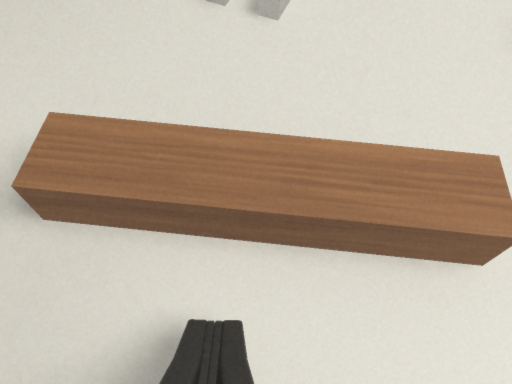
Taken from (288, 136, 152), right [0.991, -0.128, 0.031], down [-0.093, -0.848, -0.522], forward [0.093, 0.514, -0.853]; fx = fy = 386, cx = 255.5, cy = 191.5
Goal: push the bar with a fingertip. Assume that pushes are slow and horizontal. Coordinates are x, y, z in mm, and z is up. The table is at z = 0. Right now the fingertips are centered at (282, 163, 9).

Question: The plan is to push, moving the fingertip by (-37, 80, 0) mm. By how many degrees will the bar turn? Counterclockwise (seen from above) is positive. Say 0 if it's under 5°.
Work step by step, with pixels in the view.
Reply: The push goes from (215, 342) to (119, 165).
In the view, it goes mostly up.
The center of mass is at (265, 188). Projected to the push's height, it's at (264, 194).
The push's line passes left of the center of mass.
Pushing up, left of the center of mass, turns it clockwise.
Answer: -16
